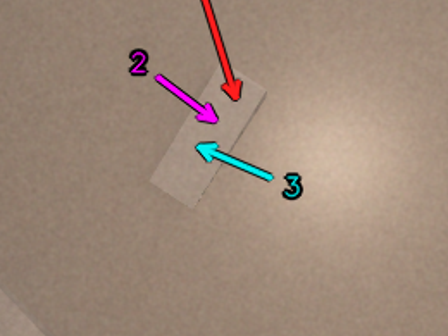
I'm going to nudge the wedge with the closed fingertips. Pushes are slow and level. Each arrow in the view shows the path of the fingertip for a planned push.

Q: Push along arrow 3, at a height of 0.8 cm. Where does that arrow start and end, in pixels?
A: From [270, 177] to [199, 147]

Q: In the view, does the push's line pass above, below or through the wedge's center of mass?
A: Below it

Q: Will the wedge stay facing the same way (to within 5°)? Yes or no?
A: No
